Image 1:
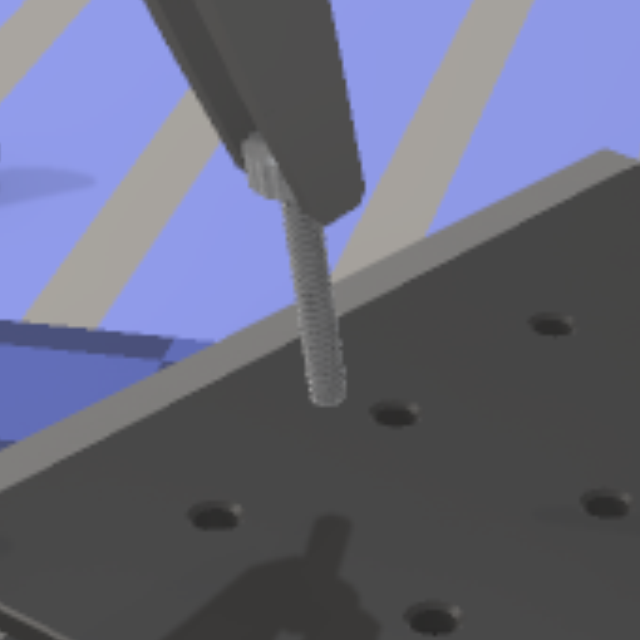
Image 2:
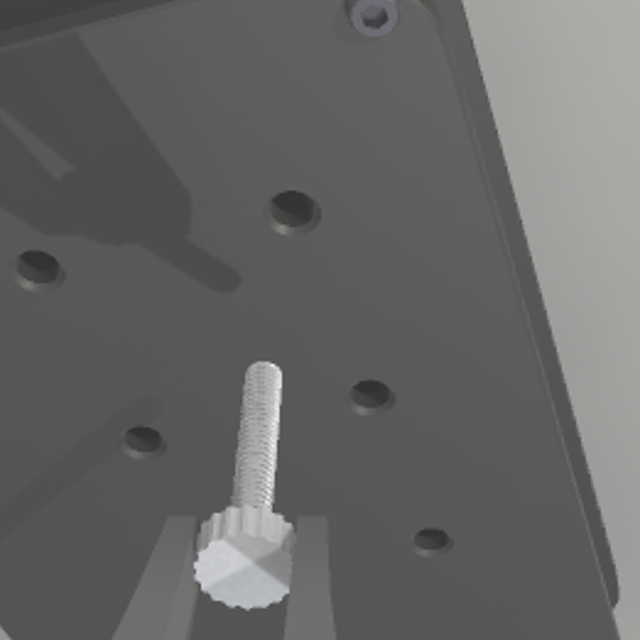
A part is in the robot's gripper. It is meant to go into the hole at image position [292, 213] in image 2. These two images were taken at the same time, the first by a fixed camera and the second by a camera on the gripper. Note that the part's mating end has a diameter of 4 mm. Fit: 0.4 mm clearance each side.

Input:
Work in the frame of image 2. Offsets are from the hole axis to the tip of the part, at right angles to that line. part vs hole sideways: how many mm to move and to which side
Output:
2.0 mm, right
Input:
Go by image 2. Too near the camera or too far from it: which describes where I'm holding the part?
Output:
Too far from it.
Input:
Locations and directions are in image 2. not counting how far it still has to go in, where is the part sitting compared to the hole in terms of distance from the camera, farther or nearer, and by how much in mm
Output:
farther, 12.1 mm
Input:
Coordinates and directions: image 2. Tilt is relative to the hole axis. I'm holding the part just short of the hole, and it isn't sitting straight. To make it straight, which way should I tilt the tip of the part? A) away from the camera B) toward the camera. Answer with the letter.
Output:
B
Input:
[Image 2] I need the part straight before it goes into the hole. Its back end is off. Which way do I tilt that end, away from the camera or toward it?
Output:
Away from the camera.
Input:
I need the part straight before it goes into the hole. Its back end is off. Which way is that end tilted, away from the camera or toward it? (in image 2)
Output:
Toward the camera.
